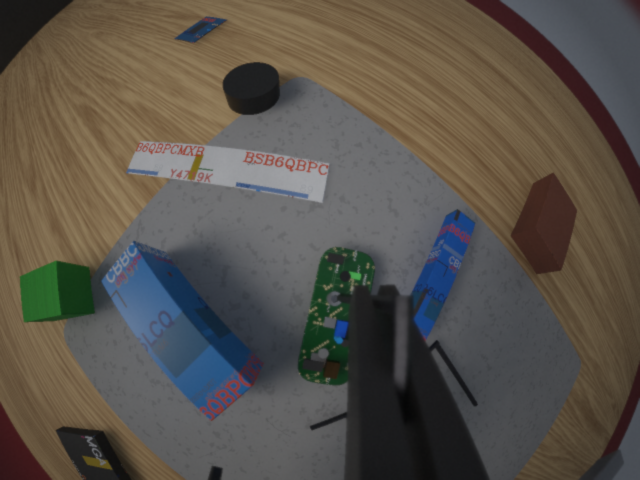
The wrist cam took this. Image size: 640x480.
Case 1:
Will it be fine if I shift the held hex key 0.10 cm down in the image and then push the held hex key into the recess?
Not yet. Roll the held hex key 11.6 deg clockwise, as seen from its rear end. Then make that move, and slide it straight in.
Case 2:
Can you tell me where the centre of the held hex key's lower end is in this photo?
[340, 297]
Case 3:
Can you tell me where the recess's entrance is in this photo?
[334, 298]
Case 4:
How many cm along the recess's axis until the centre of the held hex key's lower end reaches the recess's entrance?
Can't tell exactly when looking along the axis: roughly 0.80 to 2.20 cm. A look from the side would help.
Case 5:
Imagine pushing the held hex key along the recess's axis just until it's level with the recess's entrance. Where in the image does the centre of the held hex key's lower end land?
[335, 296]
